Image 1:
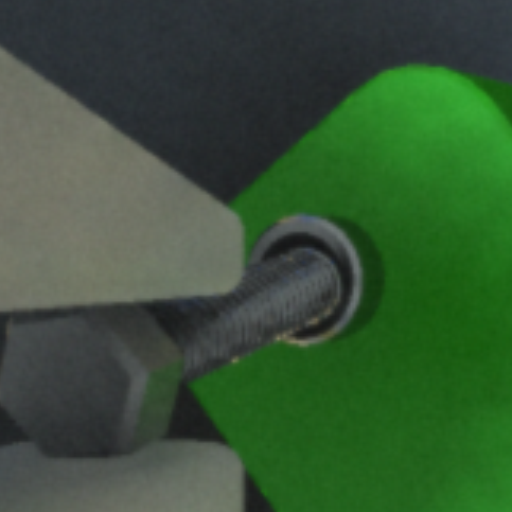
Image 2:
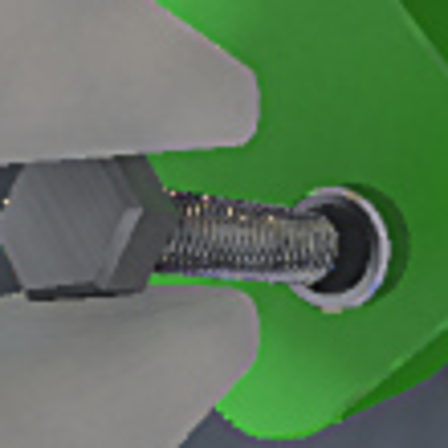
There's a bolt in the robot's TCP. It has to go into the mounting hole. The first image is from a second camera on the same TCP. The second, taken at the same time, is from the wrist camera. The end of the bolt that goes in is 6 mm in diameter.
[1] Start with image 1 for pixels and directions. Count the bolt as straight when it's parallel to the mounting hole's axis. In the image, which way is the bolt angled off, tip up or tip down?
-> Tip up
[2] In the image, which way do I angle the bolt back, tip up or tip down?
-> Tip down
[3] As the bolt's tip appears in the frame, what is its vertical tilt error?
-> Tip tilted up
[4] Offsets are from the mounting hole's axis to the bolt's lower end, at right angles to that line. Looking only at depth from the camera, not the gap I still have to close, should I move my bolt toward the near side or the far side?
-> Toward the far side.
